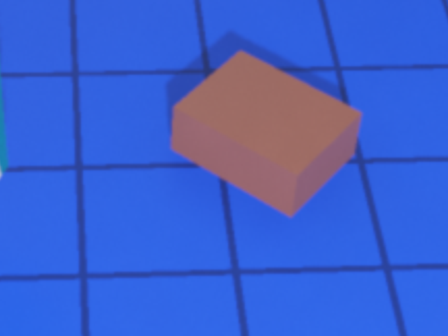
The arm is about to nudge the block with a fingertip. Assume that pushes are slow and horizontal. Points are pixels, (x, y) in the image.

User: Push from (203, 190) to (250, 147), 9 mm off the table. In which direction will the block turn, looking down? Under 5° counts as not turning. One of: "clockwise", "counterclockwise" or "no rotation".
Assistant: no rotation
